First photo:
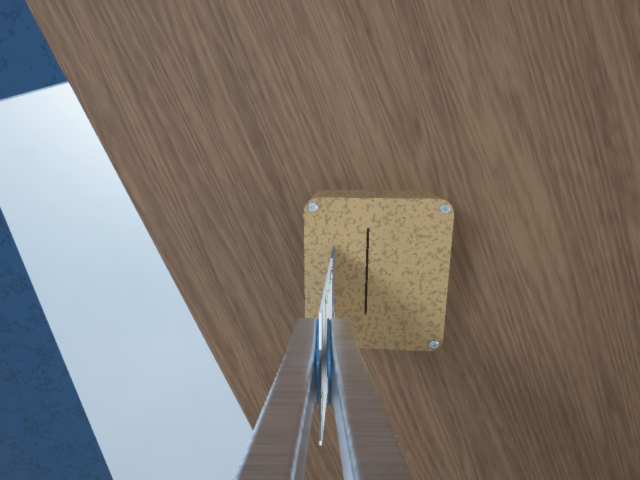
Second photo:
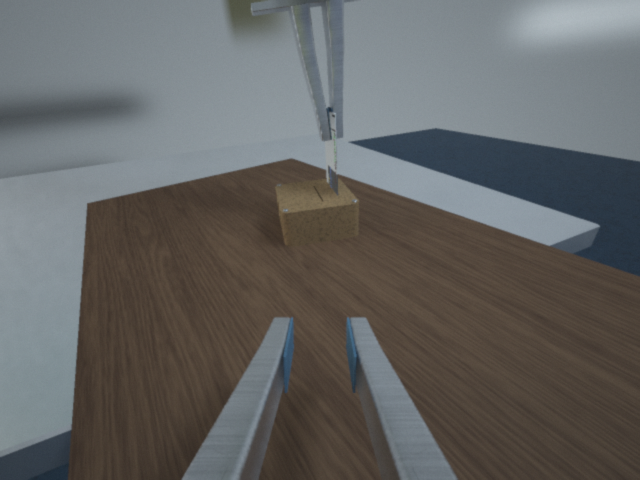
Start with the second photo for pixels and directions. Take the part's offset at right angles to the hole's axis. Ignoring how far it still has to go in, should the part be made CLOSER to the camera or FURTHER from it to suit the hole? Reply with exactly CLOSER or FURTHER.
CLOSER

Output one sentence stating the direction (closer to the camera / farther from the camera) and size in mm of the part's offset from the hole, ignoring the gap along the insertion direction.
The part is 14.0 mm farther from the camera.

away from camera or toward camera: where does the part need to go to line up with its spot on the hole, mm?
toward camera, 14.0 mm

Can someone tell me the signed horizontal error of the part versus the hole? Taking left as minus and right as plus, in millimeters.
+17.1 mm

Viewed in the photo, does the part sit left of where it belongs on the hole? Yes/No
No
